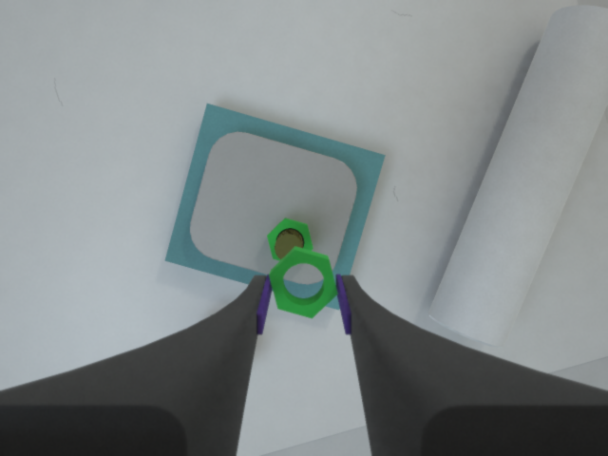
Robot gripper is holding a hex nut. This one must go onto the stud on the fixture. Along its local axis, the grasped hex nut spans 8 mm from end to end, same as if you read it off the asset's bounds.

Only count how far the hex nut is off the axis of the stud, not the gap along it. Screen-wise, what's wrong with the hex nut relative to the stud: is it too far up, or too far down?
It's too far down on the screen.
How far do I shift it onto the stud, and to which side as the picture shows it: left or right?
5.2 mm to the left
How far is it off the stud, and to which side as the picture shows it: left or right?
5.2 mm to the right
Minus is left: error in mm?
5.2 mm
